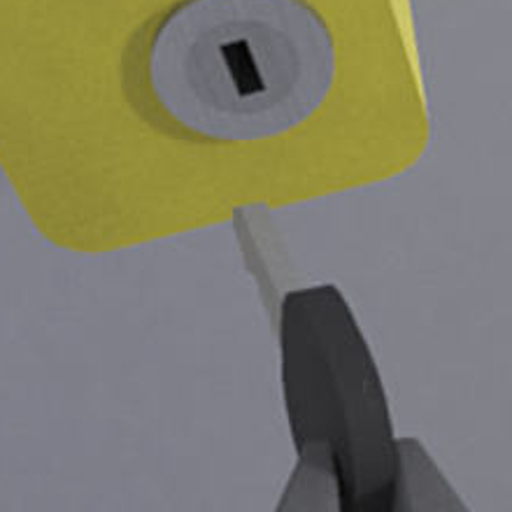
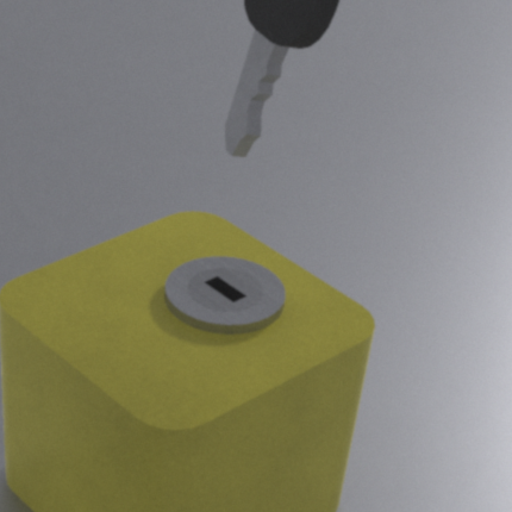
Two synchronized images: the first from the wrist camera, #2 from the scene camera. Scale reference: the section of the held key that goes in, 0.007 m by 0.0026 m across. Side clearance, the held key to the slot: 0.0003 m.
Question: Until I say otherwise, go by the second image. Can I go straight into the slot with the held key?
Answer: Not yet. Tilt the held key's back end 11.8° to the left and 8.6° toward the viewer, pivoting on its leading end. Turn it 17.5° anticlockwise, as seen from its back end. Move the held key 1 mm to the right. Then guide it straight in.

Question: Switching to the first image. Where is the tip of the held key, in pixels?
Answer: (245, 213)

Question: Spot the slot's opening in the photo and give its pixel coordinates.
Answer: (242, 68)

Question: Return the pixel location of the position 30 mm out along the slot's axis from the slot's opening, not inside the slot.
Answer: (248, 249)

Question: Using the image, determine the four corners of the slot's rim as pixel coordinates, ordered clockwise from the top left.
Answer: (218, 45), (245, 37), (266, 89), (239, 97)

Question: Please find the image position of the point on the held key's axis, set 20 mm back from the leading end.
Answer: (303, 346)

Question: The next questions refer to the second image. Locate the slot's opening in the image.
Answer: (225, 289)

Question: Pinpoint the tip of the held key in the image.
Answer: (235, 153)

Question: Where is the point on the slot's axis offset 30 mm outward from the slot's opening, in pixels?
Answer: (241, 128)

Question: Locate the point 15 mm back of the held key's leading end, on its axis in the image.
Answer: (265, 61)

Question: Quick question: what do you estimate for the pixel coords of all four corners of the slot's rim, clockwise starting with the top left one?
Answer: (203, 282), (217, 276), (247, 296), (233, 302)

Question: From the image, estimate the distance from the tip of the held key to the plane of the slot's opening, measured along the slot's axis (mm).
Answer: 25 mm

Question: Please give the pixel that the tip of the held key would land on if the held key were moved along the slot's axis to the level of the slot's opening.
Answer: (222, 287)

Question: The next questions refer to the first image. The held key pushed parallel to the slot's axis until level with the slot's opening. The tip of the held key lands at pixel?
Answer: (240, 63)

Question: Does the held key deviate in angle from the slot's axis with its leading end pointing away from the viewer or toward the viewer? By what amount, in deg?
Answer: away, 1.8°

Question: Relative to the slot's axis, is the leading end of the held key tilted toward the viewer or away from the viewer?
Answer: away
